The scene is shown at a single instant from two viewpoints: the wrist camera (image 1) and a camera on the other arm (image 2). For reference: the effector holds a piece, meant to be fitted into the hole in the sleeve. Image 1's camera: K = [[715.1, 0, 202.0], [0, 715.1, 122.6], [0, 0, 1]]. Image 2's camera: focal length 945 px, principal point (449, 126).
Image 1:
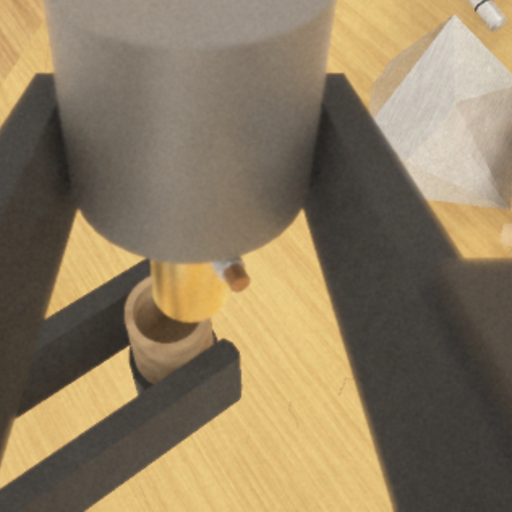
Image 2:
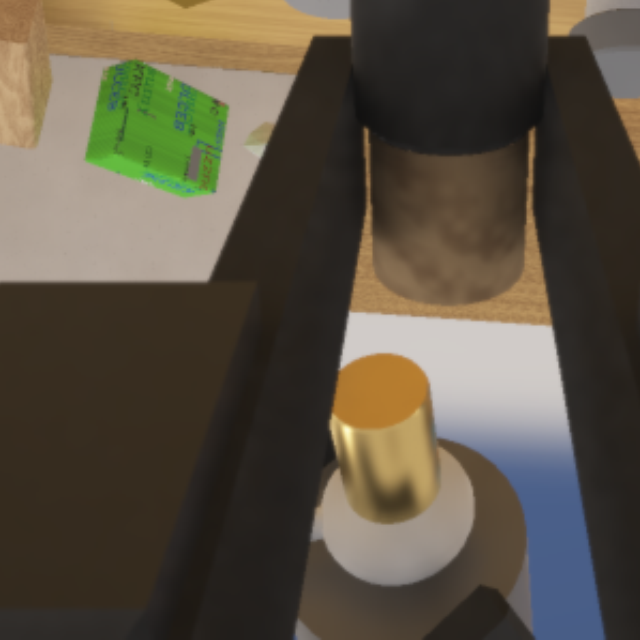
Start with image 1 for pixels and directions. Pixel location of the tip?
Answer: (190, 291)
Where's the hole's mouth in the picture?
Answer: (167, 310)
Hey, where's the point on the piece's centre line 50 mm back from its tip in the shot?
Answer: (190, 75)
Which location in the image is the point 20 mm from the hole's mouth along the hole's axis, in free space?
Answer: (160, 261)
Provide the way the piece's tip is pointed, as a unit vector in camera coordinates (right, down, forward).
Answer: [-0.01, 0.77, 0.64]
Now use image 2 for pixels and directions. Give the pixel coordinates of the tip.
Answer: (377, 389)
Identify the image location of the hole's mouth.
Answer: (448, 261)
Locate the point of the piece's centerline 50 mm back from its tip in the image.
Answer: (414, 607)
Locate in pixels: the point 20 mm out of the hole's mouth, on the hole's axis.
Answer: (447, 388)
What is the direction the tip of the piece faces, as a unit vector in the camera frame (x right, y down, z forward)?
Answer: [-0.08, -0.85, -0.52]
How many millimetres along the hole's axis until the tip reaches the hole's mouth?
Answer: 21.0 mm
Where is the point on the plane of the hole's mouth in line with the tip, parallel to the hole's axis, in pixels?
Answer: (372, 256)
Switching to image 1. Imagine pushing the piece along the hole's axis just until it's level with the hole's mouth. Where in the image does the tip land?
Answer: (195, 341)
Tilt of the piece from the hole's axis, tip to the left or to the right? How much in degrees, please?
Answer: Left, 4°
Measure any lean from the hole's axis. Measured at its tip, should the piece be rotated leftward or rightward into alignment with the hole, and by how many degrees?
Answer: Rightward, 4°
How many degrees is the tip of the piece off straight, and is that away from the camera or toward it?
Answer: 7°, toward the camera
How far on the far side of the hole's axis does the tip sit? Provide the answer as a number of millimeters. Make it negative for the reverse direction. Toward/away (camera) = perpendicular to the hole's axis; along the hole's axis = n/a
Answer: -8.1
